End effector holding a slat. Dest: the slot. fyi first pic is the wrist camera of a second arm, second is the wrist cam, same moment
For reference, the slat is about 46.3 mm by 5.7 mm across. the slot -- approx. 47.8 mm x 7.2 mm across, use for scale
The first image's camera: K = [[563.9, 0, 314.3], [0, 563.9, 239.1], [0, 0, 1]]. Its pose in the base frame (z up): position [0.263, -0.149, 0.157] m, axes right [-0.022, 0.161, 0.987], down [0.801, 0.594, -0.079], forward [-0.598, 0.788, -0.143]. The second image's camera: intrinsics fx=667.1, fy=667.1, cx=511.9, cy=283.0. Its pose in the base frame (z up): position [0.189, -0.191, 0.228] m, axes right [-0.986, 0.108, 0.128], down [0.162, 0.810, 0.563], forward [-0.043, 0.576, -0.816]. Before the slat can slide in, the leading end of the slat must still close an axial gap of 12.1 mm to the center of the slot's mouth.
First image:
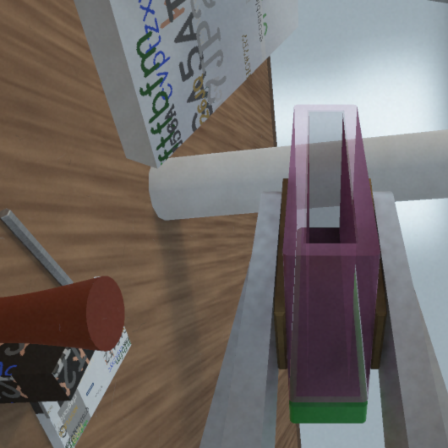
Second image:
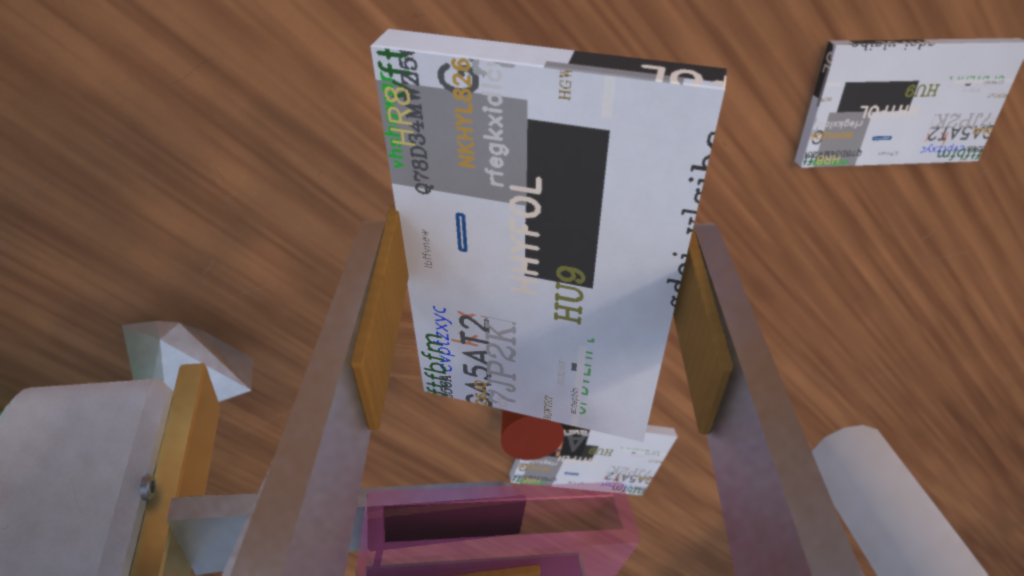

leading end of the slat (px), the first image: (224, 84)
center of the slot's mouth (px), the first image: (327, 163)
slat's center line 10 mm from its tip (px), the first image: (216, 30)
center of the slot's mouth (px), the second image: (507, 516)
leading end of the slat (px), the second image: (533, 405)
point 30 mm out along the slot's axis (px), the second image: (544, 427)
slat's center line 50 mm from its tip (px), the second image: (538, 213)
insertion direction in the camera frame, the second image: [-0.22, 0.73, 0.65]
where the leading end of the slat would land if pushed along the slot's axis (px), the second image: (520, 439)
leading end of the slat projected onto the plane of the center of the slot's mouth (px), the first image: (230, 148)
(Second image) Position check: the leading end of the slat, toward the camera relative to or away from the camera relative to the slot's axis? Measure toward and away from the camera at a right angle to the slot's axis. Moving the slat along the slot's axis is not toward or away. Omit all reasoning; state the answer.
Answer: away
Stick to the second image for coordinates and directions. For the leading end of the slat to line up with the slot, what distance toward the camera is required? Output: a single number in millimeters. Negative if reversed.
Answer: 19
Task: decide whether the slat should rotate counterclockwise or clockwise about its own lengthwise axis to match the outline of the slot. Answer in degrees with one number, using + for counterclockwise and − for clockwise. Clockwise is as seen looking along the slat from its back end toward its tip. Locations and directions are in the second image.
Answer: 26
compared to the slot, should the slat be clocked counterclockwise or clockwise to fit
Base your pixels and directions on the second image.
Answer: counterclockwise
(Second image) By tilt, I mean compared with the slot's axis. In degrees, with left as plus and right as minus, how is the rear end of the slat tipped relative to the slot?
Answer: +12°
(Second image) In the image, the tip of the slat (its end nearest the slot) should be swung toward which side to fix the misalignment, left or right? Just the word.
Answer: left
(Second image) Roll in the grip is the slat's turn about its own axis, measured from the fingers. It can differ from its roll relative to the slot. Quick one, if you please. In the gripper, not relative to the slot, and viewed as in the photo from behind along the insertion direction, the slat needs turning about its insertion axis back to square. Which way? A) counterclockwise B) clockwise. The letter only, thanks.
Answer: A
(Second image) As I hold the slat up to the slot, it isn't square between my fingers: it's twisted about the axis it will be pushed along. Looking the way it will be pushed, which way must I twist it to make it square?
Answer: Counterclockwise
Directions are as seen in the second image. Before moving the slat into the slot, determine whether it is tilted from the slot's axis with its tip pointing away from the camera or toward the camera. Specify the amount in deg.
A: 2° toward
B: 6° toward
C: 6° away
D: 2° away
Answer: C
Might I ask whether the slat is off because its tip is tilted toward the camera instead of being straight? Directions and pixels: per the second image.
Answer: No
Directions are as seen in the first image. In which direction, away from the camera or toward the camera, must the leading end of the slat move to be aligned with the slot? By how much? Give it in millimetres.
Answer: toward, 7 mm
